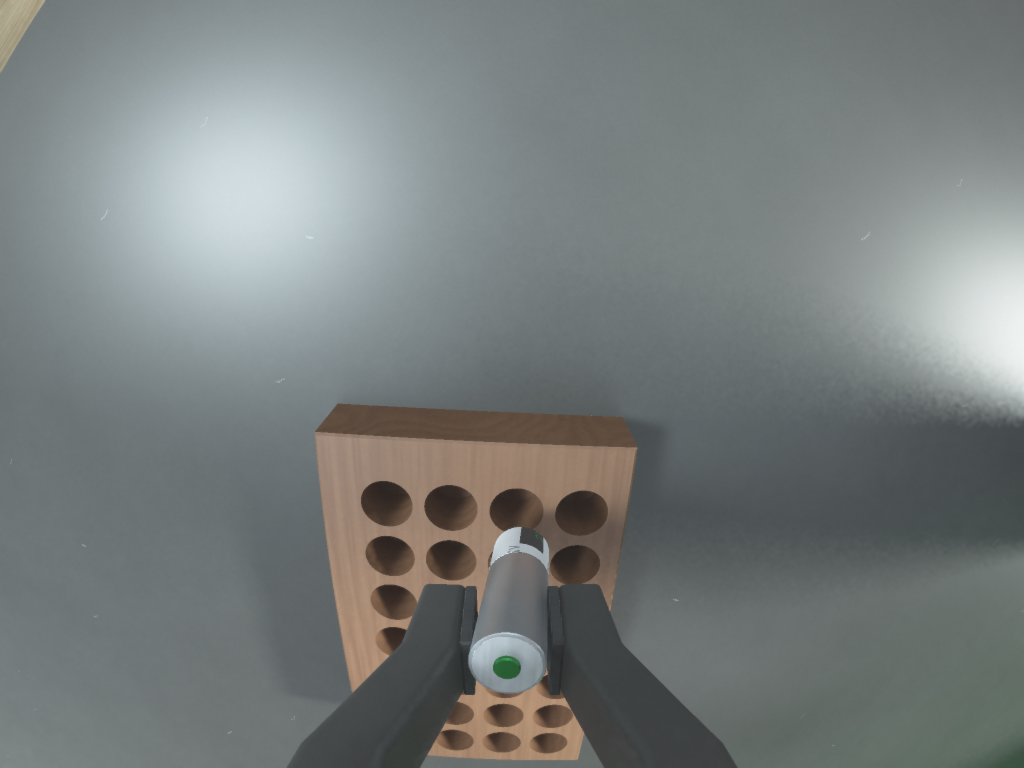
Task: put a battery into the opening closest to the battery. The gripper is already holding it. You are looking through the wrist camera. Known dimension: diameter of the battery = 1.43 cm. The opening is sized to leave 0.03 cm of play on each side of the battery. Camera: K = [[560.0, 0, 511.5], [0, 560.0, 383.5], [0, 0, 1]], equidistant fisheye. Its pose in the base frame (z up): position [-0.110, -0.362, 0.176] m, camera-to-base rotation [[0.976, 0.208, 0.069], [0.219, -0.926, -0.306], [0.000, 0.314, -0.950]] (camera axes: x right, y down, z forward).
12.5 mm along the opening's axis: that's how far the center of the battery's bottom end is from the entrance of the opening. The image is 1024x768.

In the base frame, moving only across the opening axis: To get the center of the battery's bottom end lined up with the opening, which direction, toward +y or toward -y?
+y
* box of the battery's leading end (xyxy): [494, 526, 548, 575]
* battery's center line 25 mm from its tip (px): [515, 598]
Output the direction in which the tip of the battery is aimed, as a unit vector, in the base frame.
[0.10, -0.16, -0.98]
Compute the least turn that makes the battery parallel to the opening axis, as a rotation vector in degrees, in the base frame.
[9, 6, 0]
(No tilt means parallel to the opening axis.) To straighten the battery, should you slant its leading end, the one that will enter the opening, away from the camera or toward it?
toward
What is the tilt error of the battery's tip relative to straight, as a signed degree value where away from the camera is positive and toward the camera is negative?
+10.3°
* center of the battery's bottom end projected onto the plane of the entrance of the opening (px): [520, 525]
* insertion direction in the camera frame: [0.00, -0.31, 0.95]
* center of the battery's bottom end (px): [521, 551]
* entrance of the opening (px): [516, 511]
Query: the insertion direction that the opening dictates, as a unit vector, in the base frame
[0.00, 0.00, -1.00]
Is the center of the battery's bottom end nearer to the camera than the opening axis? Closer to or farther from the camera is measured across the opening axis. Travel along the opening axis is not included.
no
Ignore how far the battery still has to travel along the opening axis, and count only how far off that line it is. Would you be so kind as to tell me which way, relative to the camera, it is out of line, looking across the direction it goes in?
Away from the camera
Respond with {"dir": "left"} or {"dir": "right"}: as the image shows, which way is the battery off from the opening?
{"dir": "right"}
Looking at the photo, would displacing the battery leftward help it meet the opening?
Yes
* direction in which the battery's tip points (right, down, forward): [0.07, -0.14, 0.99]
